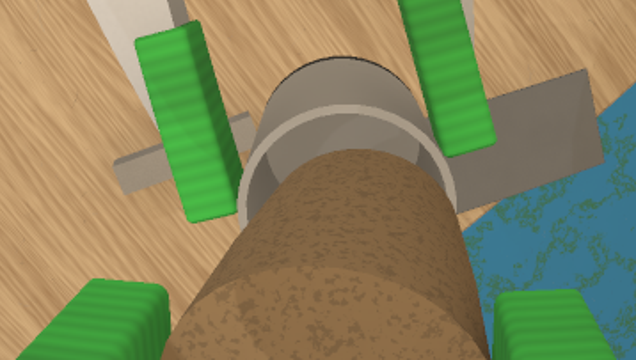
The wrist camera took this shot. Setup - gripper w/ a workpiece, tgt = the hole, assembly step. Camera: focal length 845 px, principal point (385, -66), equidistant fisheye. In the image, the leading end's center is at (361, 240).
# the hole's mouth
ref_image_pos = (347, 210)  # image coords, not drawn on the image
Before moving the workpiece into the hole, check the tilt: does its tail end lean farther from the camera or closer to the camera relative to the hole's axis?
Farther
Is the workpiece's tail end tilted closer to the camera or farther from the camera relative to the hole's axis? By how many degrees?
2.5 deg farther
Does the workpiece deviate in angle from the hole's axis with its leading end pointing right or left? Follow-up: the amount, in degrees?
7.4 deg right
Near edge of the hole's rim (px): (338, 113)
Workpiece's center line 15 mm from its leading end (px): (349, 296)
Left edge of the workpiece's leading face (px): (264, 242)
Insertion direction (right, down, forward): [-0.07, -0.02, 1.00]
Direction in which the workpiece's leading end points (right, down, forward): [0.06, -0.07, 1.00]
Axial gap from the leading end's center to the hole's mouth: 13.1 mm
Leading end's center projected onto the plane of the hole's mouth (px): (357, 206)
